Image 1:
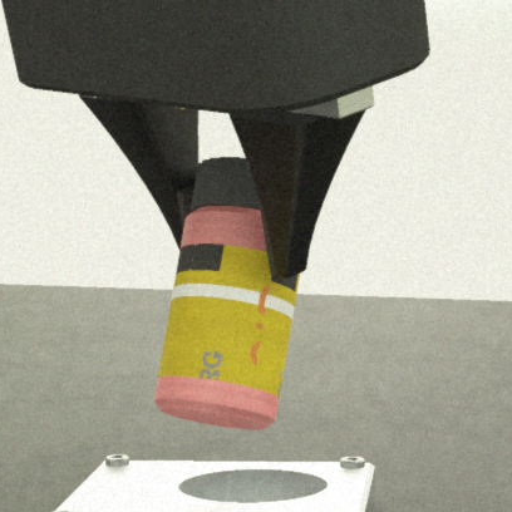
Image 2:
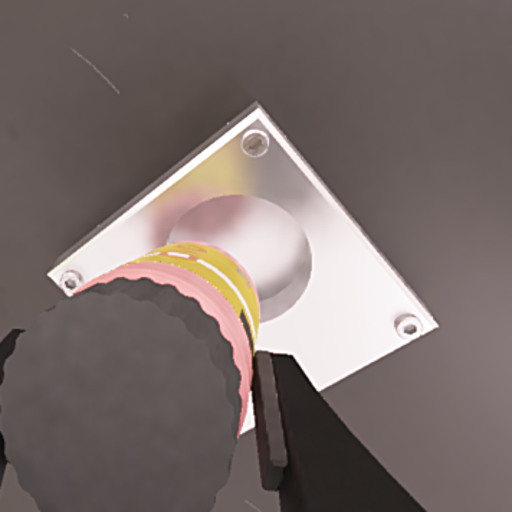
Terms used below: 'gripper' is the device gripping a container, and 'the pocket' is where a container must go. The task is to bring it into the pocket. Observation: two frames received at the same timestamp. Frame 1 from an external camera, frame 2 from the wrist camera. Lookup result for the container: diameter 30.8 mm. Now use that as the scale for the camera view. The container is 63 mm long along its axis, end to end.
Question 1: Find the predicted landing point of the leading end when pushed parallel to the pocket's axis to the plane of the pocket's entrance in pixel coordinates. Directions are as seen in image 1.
(214, 481)
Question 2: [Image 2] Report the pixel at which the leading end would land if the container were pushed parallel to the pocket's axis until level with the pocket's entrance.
(196, 273)
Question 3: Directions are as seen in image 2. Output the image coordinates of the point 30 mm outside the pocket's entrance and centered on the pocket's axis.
(239, 332)
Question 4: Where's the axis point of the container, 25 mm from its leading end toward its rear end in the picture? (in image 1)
(229, 321)
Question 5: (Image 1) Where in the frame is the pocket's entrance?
(252, 485)
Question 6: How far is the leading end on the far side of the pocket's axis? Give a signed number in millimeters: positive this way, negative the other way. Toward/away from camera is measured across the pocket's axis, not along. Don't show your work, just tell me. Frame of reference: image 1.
5.3
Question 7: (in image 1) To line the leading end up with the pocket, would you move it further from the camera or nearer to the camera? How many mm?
5.3 mm nearer
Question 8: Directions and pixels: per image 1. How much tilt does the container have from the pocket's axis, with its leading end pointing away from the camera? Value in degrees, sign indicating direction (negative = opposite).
-18
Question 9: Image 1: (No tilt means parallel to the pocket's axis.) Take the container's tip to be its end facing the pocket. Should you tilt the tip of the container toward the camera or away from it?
away
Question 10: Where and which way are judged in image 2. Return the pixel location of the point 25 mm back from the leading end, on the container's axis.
(172, 333)
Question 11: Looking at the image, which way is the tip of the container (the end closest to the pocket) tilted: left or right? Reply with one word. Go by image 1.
left
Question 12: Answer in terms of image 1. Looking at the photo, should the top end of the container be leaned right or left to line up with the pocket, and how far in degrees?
Left, 11°
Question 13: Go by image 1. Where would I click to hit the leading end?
(213, 419)
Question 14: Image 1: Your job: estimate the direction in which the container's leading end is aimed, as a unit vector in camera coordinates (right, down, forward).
[-0.17, 0.98, -0.07]
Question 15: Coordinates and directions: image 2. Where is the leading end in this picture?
(192, 306)
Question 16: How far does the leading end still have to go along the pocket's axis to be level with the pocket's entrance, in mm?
15.9 mm
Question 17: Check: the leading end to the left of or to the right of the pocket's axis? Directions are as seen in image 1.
Left
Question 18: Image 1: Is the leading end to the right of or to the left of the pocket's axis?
Left
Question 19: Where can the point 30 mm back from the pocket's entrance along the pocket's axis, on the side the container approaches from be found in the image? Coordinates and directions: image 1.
(250, 365)
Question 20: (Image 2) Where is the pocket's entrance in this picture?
(236, 262)
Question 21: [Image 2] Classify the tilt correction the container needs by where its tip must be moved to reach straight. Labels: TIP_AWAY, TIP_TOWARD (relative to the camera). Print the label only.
TIP_TOWARD
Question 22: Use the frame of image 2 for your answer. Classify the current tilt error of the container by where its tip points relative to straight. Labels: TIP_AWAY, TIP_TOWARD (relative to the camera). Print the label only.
TIP_AWAY
